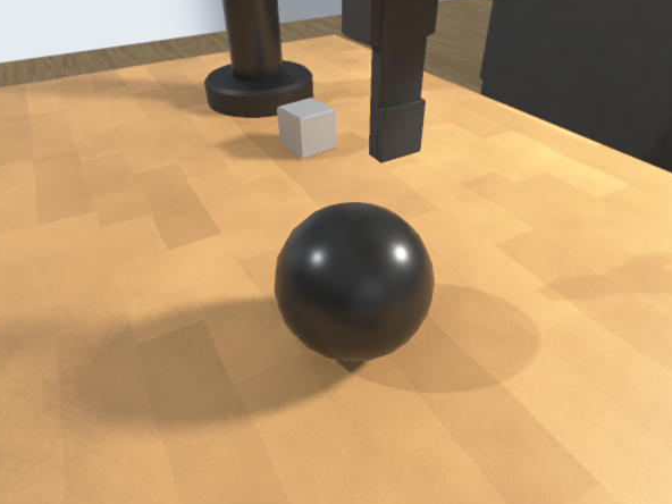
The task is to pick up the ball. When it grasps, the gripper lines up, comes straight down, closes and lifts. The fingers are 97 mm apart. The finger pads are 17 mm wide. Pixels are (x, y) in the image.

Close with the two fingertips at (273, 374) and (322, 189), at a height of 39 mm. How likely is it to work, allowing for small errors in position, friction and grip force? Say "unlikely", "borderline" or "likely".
borderline
